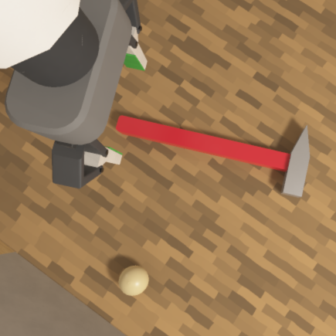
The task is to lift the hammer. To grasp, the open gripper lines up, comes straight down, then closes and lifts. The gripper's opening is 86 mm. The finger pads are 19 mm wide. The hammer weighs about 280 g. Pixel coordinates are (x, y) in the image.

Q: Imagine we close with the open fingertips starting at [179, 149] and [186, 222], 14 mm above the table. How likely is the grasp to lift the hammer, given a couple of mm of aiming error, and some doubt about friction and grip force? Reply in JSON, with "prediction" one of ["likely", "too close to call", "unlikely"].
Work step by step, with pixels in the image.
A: Way in: a finger hits the hammer at [186, 146].
Answer: {"prediction": "unlikely"}
